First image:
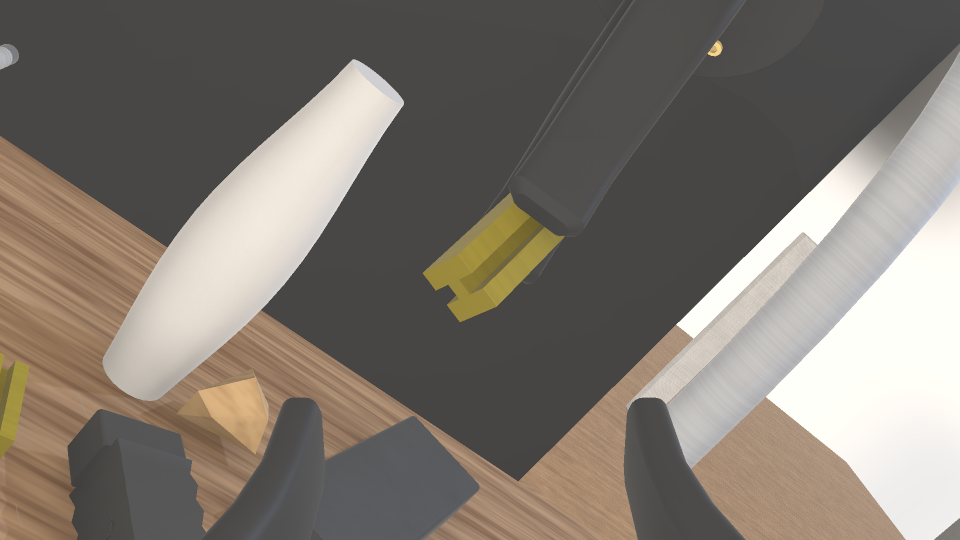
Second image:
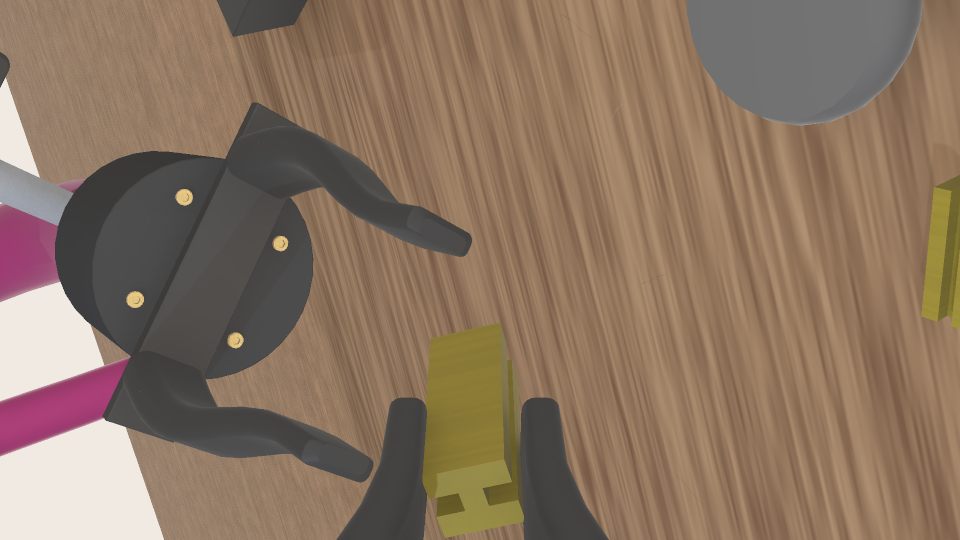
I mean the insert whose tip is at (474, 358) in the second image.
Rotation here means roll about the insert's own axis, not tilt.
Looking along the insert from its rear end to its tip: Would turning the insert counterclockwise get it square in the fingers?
no
